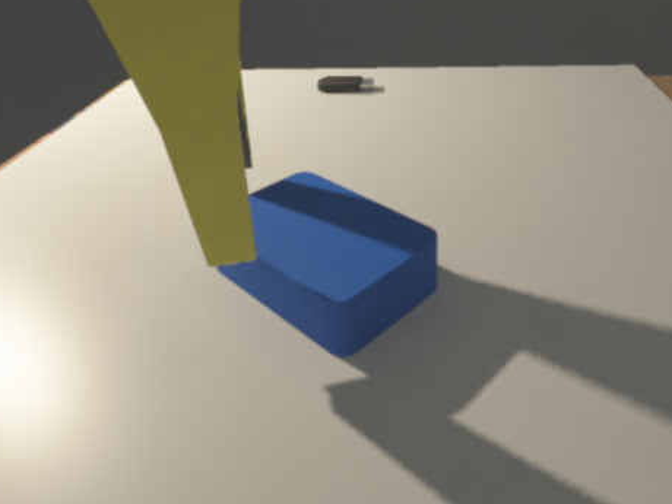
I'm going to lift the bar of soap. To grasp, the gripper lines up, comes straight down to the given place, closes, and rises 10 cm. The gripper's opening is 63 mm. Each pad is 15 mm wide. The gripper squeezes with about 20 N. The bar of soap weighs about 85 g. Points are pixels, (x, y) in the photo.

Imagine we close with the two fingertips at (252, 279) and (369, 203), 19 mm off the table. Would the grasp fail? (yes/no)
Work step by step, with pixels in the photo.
Way in: clear.
The fingers overlap it by 6 mm from their tips.
Width at the pads: 54 mm
Once gripped, the pads press on it about 5° from head-on.
Weight: about 85 g
Center of mass: (321, 250), 1 mm horizontally from the middle of where it's gripped
The pads can hold that.
Answer: no
